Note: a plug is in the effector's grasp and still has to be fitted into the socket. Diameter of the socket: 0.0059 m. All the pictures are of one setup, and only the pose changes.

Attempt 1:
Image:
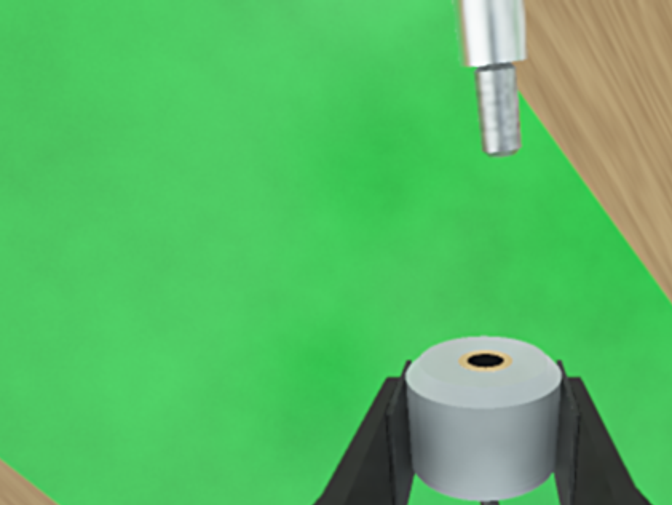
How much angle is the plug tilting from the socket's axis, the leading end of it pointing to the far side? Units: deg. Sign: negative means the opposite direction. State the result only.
5

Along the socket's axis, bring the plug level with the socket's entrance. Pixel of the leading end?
[500, 355]

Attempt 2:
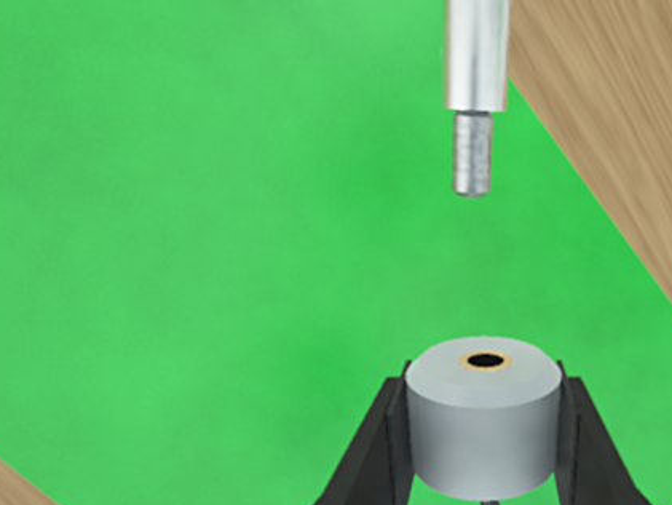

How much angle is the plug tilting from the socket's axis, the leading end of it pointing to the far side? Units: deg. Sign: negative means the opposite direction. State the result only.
1

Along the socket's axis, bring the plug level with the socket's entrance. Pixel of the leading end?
[472, 354]

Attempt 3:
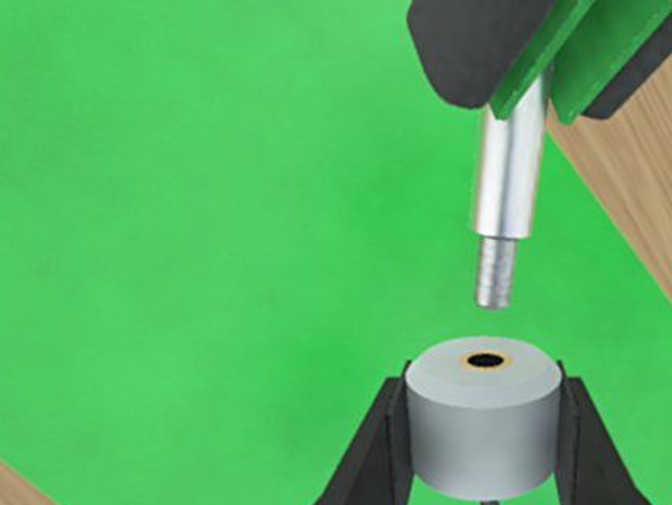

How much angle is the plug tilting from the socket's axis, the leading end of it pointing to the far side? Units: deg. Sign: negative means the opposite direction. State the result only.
-1

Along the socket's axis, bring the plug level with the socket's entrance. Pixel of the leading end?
[490, 363]

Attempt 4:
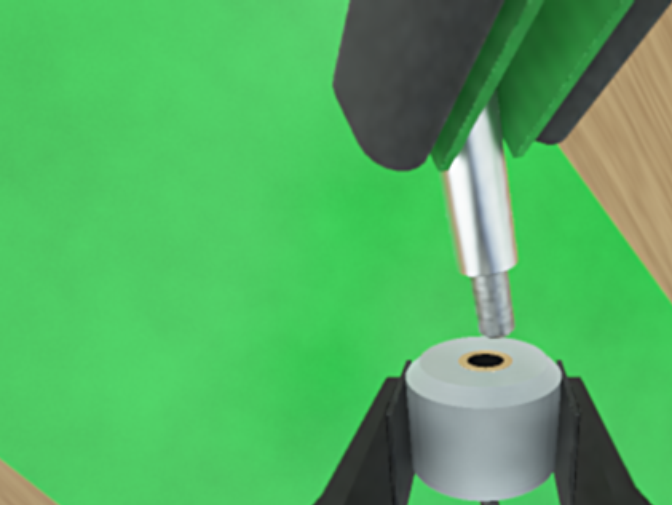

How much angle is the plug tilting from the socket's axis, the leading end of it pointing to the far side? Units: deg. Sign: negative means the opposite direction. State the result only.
7

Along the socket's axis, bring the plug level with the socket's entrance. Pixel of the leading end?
[497, 363]

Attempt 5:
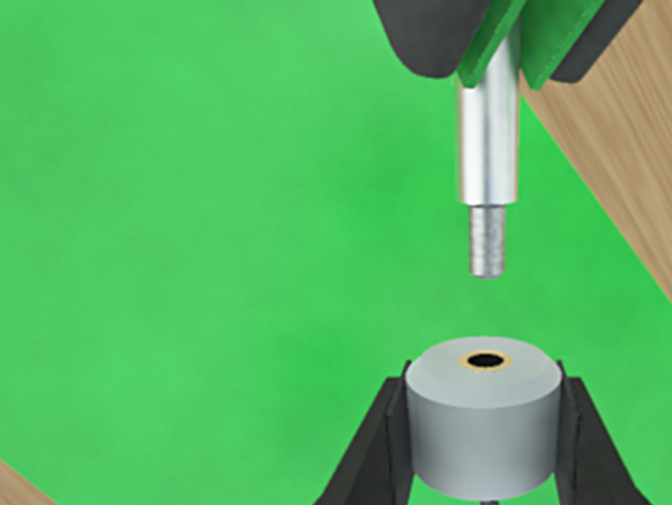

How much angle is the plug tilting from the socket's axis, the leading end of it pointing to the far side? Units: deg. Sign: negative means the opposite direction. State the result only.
0

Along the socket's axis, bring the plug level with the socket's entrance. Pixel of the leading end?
[486, 354]

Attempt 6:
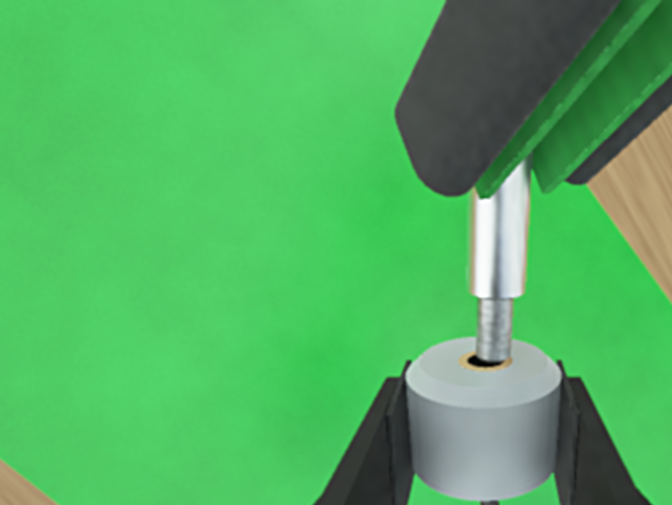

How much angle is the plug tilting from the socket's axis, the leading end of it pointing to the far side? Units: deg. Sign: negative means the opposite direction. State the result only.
-1

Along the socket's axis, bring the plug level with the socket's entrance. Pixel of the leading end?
[493, 360]

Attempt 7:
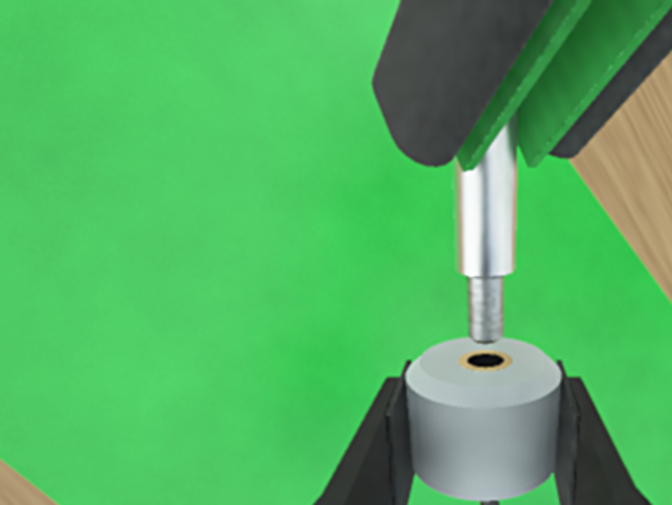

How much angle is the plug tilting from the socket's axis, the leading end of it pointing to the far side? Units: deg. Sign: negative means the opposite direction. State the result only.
0

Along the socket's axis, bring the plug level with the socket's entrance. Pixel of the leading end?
[485, 360]

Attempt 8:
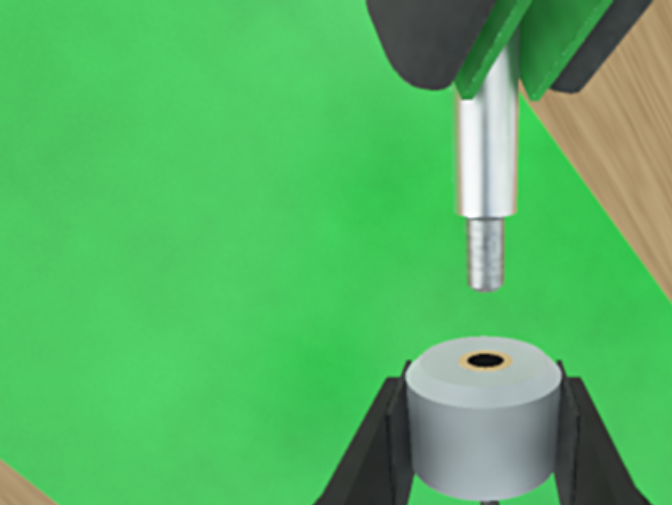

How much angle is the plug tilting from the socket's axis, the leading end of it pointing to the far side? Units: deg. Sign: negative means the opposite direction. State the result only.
0

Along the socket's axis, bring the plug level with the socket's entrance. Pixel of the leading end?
[485, 360]
